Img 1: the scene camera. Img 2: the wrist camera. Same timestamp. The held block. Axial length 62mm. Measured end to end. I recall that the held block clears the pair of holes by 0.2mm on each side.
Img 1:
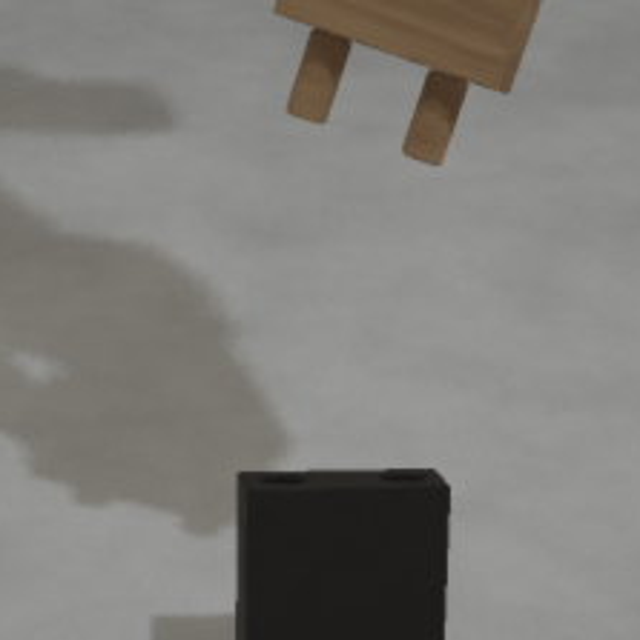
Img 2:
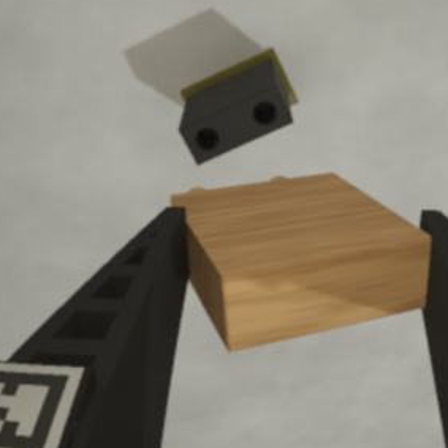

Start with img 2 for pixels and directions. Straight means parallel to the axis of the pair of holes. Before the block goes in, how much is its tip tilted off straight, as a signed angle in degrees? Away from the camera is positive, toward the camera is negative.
+8°

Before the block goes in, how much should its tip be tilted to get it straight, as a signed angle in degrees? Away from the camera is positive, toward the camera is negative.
-8°

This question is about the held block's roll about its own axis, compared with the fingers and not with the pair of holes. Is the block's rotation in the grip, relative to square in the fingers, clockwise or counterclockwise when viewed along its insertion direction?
Counterclockwise

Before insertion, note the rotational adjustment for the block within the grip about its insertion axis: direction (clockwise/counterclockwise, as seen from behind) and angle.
Clockwise, 2°

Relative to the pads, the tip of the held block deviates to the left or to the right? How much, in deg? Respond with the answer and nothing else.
22 degrees left

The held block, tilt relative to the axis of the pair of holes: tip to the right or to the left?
Left

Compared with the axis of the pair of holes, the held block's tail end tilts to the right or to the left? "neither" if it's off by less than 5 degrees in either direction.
Right

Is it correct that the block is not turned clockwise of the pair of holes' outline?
No

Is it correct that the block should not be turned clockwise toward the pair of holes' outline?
Yes

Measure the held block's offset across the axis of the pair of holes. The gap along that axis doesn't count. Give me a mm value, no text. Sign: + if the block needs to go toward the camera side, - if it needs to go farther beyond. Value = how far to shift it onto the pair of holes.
-2.3

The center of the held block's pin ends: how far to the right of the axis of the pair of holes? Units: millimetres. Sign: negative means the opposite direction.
1.2

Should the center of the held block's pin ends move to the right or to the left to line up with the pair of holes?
Left

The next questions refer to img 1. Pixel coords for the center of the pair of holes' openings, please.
(342, 478)

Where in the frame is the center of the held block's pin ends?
(362, 139)

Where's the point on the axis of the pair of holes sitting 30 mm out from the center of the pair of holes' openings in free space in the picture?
(347, 310)

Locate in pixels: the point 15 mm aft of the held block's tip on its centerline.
(391, 53)

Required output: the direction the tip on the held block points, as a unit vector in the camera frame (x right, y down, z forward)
[-0.31, 0.88, 0.35]

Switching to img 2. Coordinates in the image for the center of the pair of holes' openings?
(235, 126)

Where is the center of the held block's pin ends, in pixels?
(238, 194)

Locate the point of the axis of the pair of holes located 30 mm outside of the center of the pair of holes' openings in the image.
(234, 159)

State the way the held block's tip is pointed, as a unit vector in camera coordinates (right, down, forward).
[-0.47, -0.35, 0.81]

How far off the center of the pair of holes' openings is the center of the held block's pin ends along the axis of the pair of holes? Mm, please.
59.0 mm

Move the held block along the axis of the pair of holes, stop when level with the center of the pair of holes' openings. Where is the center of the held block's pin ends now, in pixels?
(239, 120)

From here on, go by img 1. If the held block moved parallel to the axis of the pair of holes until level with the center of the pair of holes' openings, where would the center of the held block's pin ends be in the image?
(353, 476)
